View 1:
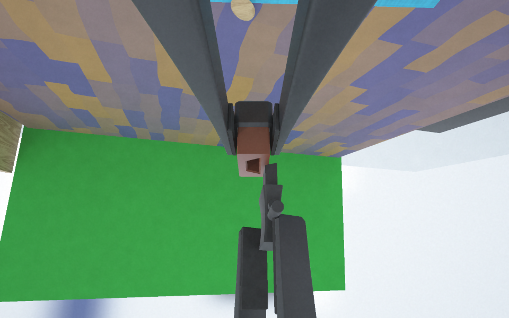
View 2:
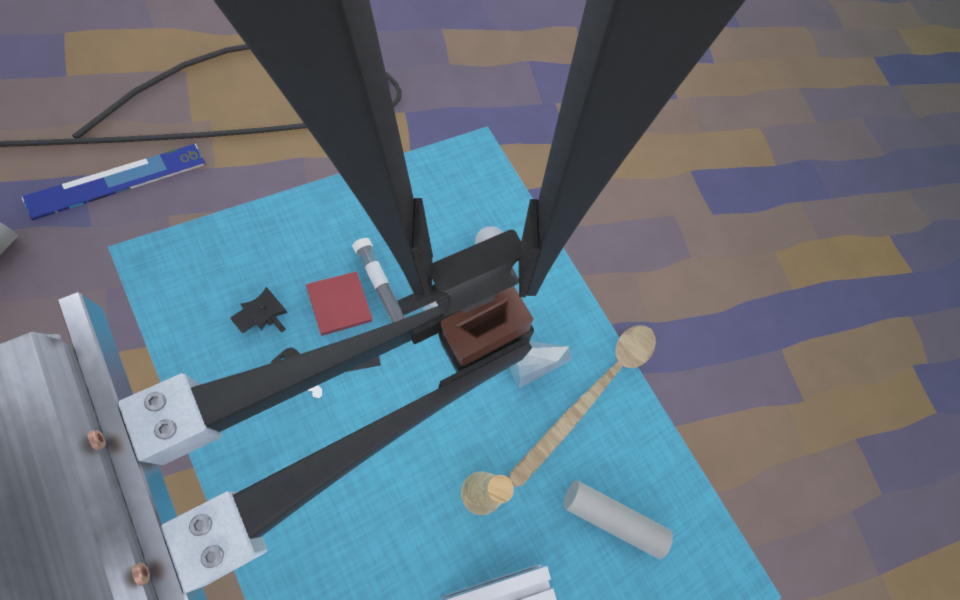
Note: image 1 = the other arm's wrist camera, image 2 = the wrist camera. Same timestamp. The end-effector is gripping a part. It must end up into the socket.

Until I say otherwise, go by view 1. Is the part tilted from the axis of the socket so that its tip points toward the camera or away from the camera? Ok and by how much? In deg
0°
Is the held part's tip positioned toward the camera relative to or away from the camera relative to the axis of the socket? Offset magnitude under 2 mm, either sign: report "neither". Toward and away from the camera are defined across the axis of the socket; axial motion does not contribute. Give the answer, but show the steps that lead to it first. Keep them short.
View 1: tip at (269, 169), socket at (253, 166)
View 2: tip at (476, 299), socket at (487, 320)
Let g be the gap along the axis, d the offset away from view 1's camera, and s the offset to the right in view 1
s ≈ 6.6 mm
In view 1 it looks 1.2 mm out along the axis: 0.92 g + 0.39 d - 0.01 s = 1.2
In view 2 it looks -3.6 mm across the axis (right is positive): 0.81 d - 0.58 s = -3.6
Solving: g = 1.3 mm, d = 0.3 mm
Answer: neither
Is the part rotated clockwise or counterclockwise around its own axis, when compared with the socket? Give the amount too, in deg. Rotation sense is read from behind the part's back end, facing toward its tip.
clockwise, 3°
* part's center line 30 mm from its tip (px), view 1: (270, 244)
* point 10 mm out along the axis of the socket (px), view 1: (253, 189)
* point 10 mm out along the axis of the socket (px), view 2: (488, 310)
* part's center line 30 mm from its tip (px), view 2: (477, 261)
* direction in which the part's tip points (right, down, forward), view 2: [-0.01, 0.30, 0.95]
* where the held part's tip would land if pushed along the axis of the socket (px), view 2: (476, 301)
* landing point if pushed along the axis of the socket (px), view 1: (269, 166)
